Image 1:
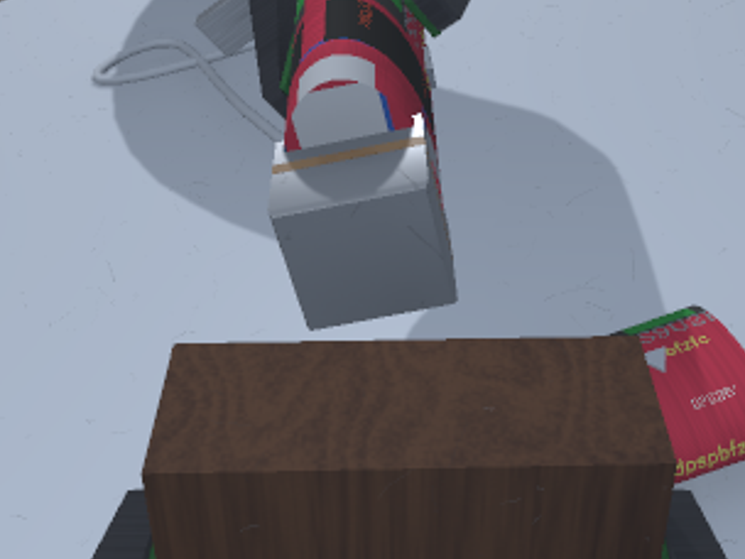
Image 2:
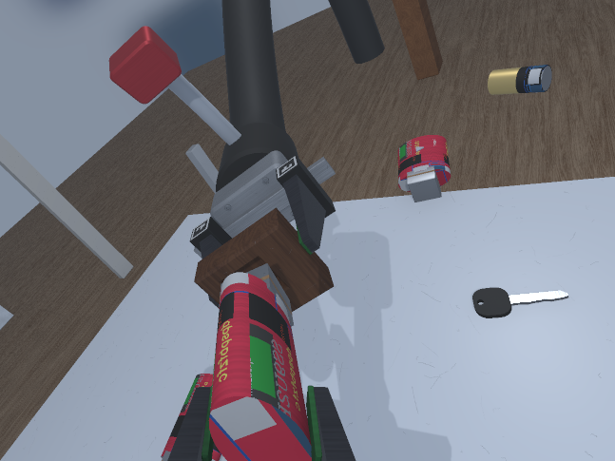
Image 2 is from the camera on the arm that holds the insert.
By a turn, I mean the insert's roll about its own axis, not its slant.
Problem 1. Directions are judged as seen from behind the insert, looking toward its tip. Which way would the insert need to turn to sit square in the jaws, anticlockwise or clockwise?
clockwise
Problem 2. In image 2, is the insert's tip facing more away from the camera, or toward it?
away
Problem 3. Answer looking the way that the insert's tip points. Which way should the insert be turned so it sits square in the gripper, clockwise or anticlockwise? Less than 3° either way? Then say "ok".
clockwise
